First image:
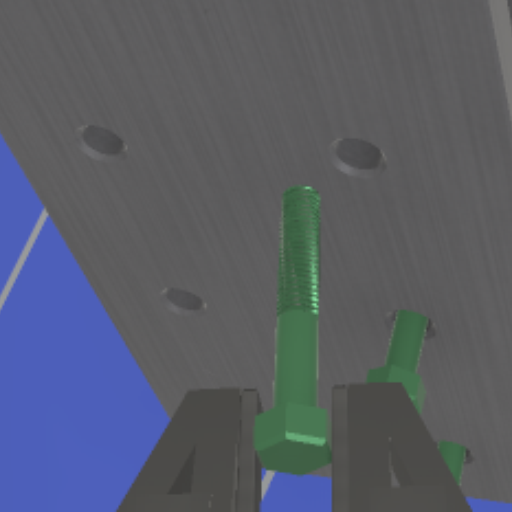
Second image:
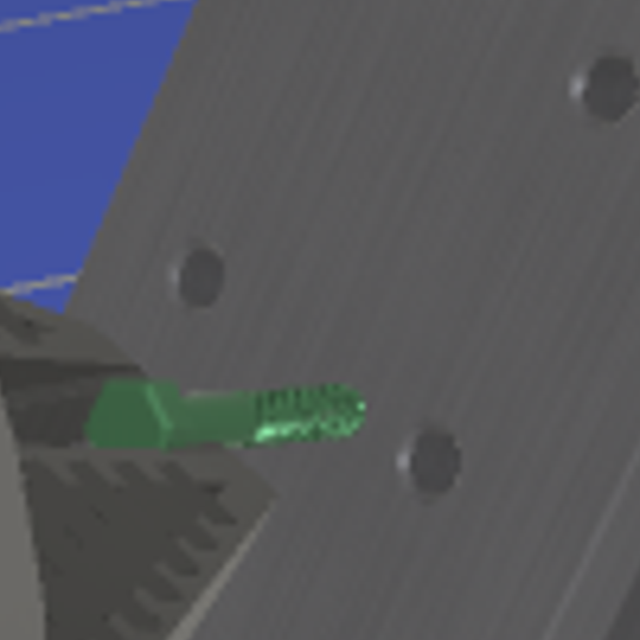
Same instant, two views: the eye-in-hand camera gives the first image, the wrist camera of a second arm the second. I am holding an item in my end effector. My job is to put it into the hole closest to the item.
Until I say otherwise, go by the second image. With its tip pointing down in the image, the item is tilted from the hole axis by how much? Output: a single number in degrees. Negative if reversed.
-6
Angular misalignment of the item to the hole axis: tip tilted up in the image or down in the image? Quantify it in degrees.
6° up
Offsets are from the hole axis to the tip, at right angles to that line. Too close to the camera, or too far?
Too far.
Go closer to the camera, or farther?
Closer.
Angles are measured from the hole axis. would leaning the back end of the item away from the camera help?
yes
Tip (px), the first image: [301, 196]
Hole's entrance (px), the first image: [357, 158]
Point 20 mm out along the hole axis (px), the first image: [306, 324]
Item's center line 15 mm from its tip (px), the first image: [297, 325]
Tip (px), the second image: [344, 410]
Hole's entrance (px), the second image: [429, 461]
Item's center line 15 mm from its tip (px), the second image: [232, 420]
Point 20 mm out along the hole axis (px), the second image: [237, 440]
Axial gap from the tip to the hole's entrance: 6.5 mm
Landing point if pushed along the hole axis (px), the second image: [403, 418]
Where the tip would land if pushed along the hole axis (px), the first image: [317, 147]
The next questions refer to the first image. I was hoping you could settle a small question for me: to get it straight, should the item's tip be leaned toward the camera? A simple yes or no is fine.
Yes
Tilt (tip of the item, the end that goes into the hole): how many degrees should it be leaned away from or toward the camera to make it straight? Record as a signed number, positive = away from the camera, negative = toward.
-6°
